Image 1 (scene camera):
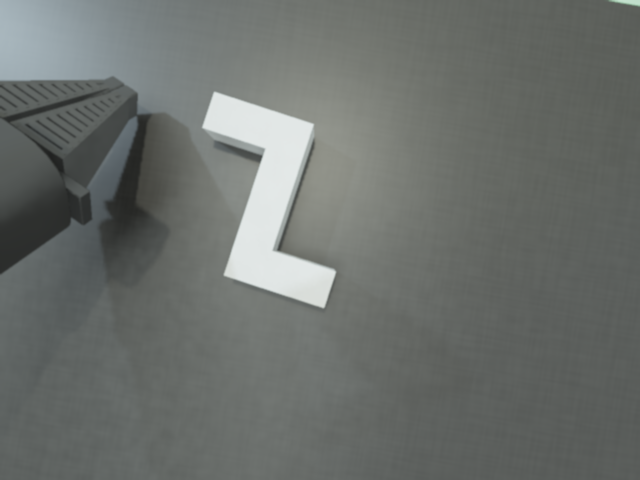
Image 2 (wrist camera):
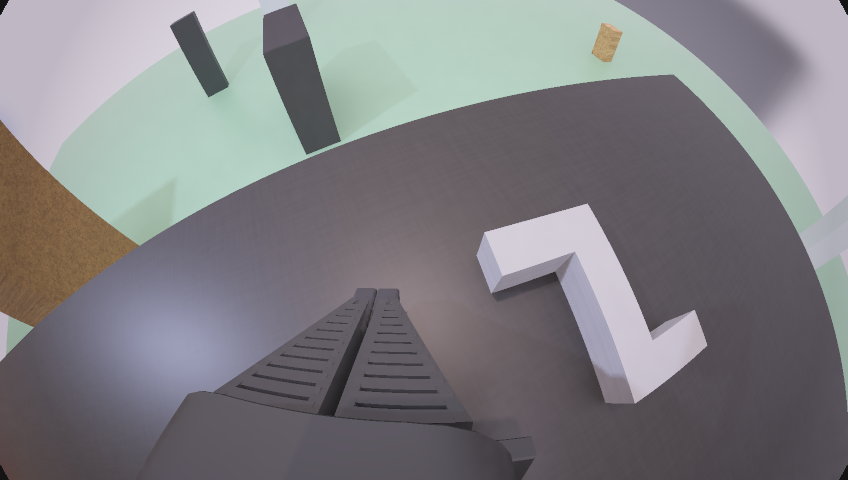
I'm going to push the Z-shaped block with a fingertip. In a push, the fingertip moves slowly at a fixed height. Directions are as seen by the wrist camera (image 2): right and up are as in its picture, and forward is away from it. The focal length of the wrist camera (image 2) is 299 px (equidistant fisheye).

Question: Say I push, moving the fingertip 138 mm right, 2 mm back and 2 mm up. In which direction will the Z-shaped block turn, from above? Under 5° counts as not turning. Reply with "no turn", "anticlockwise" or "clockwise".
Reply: clockwise

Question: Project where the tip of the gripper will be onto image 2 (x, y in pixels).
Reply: (656, 288)

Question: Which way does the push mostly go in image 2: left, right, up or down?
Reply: right

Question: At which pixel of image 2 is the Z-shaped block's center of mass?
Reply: (602, 304)

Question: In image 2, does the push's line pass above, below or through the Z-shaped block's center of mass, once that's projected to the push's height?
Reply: Above it
